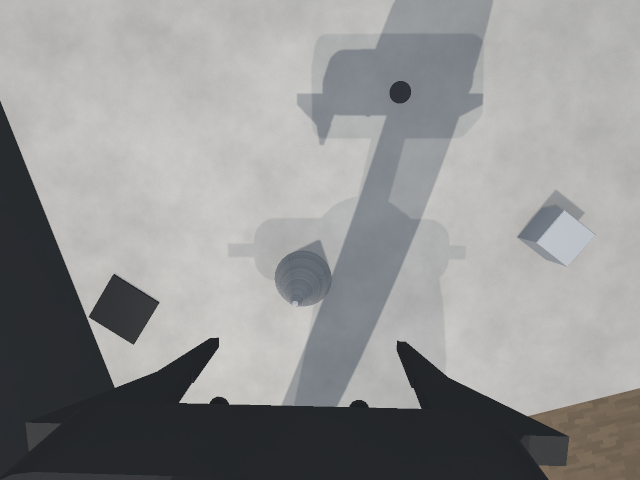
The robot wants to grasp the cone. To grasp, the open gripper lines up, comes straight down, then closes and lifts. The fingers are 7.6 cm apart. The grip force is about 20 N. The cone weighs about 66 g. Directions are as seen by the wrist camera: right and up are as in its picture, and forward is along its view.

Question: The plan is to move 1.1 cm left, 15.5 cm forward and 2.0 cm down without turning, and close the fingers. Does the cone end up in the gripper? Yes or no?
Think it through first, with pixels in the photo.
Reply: Open fingertips: [256, 316] and [346, 317]
Their height above the table: 5.8 cm
Way in: clear.
Between the pads: nothing. They close 0.7 cm to the side of it.
Answer: No

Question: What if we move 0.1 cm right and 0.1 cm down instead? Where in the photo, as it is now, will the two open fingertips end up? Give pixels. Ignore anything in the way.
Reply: [222, 344] and [399, 348]

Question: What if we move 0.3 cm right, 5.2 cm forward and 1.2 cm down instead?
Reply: [248, 337] and [382, 340]
